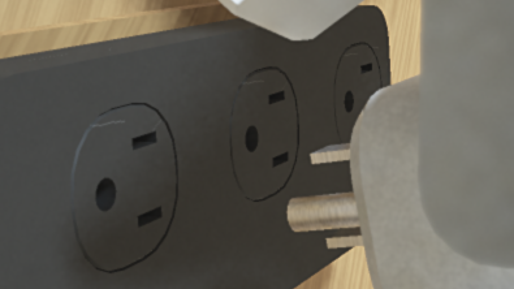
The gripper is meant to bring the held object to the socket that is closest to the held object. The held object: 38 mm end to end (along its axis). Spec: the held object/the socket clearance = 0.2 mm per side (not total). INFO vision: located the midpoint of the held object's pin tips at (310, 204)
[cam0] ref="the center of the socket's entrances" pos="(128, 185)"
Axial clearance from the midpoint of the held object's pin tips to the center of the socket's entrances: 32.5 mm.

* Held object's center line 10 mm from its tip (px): (373, 198)
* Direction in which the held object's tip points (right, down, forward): [-0.88, 0.15, 0.45]
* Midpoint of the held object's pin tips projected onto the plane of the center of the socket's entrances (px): (128, 192)
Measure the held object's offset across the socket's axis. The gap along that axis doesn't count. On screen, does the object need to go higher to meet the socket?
Yes
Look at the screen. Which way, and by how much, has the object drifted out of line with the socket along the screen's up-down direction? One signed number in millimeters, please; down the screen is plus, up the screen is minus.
+1.1 mm
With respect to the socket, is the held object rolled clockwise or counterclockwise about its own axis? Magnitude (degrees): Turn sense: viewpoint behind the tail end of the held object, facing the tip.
0 deg
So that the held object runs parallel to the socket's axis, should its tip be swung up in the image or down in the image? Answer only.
Up
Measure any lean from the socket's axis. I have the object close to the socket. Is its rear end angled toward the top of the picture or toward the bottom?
Top
